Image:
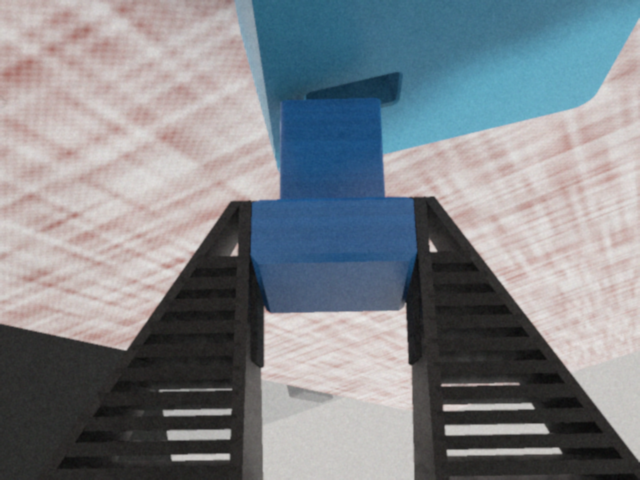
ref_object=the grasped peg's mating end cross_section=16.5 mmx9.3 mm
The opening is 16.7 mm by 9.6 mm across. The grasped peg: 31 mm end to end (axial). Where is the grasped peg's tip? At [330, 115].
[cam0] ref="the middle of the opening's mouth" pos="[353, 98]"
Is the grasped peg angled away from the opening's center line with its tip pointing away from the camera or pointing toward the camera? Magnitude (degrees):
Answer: away, 5 degrees
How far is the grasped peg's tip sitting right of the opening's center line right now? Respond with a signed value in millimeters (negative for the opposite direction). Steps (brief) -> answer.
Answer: Tip at [330, 115], opening at [353, 98]
Gap along the axis ≈ 4.3 mm
Pushed straight in, it lands at [324, 94]
Its miss has a component of 26.4 px left
Scale that way ≈ 5.78 px/mm
Offset = 26.4 / 5.78 = 4.6 mm
=> -4.6
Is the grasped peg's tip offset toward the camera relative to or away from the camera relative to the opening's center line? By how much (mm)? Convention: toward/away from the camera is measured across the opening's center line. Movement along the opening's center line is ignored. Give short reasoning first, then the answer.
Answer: Tip at [330, 115], opening at [353, 98]
Gap along the axis ≈ 4.3 mm
Pushed straight in, it lands at [324, 94]
Its miss has a component of 13.4 px toward the camera
Scale that way ≈ 3.08 px/mm
Offset = 13.4 / 3.08 = 4.4 mm
=> toward, 4.4 mm
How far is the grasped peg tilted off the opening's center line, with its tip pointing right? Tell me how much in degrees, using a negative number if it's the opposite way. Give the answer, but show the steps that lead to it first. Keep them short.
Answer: Tip at [330, 115]
30 mm back along its center line: [334, 280]
If it were straight, that would be at [380, 276]
The difference has a component of 44.9 px left
At about 6.51 px/mm, that's 44.9 / 6.51 = 6.9 mm
Its back end leans asin(6.9 / 30) = 13° that way, so its tip points right
=> +13
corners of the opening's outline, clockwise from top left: [306, 94], [400, 72], [396, 103], [308, 123]
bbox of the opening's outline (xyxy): [306, 72, 400, 123]
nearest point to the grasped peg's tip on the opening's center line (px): [359, 119]
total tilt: 14 degrees
